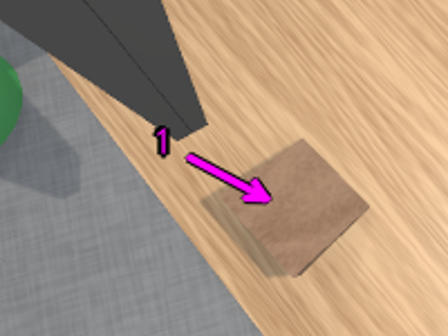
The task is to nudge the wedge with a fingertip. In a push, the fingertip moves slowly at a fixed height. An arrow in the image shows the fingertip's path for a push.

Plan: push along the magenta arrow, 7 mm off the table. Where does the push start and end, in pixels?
From [190, 157] to [266, 198]

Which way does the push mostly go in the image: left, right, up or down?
right

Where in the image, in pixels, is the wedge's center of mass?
[290, 212]

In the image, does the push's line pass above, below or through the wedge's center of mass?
Through it

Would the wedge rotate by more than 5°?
No
